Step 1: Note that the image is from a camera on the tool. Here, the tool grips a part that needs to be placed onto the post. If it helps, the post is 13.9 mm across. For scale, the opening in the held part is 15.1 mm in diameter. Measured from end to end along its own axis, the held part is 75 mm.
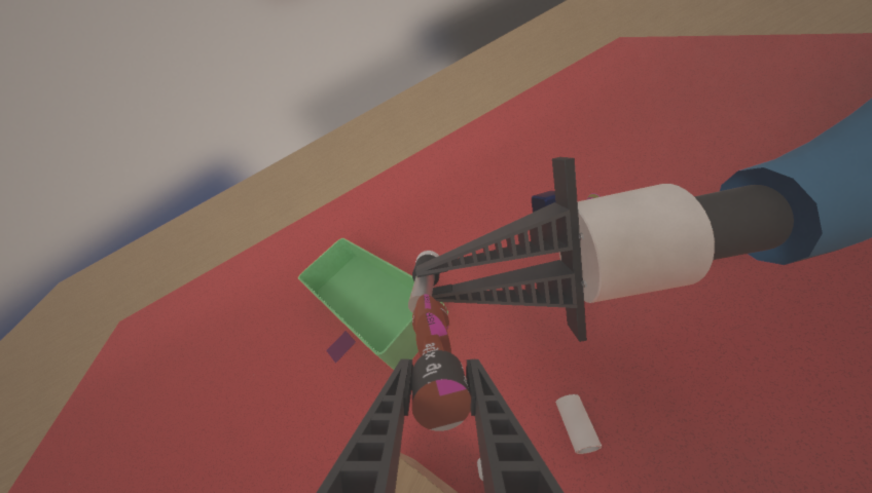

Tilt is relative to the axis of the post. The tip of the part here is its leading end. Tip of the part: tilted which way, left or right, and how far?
7° to the left

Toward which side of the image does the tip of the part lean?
Left

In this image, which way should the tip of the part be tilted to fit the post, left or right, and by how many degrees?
Right, 7 degrees

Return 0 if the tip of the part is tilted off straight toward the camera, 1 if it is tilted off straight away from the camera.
1

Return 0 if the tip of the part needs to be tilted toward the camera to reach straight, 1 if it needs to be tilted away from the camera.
0

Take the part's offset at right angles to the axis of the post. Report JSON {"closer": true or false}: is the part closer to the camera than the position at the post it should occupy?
{"closer": false}

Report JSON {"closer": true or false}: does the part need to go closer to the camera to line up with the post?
{"closer": true}

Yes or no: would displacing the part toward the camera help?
Yes

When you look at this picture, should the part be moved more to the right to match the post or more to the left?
left
